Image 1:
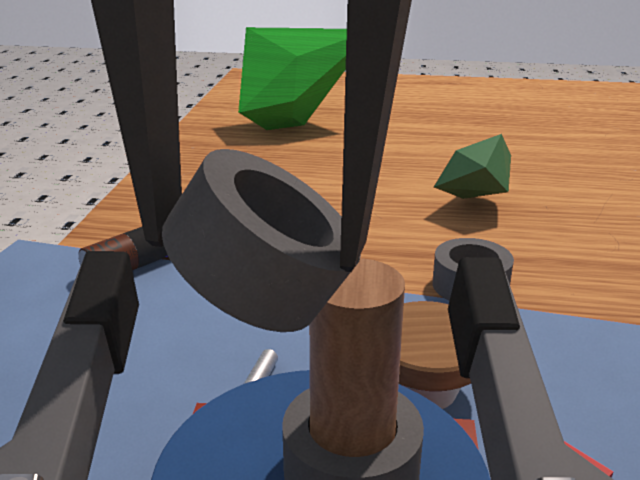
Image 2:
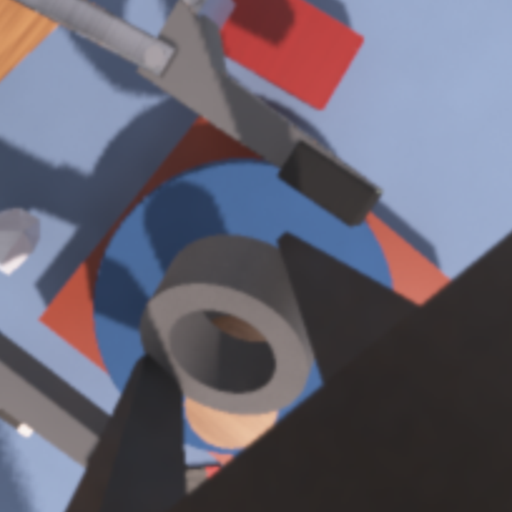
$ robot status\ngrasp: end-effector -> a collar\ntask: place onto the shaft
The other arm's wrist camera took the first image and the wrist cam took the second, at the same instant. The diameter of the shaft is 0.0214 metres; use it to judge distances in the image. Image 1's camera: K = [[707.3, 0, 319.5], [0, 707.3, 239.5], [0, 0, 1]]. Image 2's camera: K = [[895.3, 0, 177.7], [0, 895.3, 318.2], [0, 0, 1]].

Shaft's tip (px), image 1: x=356, y=281
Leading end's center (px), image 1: x=241, y=268
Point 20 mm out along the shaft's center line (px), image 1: x=359, y=200
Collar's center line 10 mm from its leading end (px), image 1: x=268, y=231
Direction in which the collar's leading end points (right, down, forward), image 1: [-0.55, 0.74, 0.39]
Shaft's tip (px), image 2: x=231, y=405
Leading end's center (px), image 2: x=245, y=301
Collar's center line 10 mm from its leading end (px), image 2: x=231, y=332
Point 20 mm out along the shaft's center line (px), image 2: x=231, y=437
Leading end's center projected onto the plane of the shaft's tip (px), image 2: x=244, y=291
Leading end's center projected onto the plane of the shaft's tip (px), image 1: x=244, y=313
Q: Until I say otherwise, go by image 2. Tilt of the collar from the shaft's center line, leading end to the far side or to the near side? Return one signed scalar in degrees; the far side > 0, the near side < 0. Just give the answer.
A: -28
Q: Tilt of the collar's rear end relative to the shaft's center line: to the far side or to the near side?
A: Far side
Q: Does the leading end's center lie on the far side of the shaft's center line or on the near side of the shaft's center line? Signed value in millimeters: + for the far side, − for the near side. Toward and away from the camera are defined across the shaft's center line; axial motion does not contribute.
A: -26.7
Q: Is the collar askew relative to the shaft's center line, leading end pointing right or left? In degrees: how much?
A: 19° right
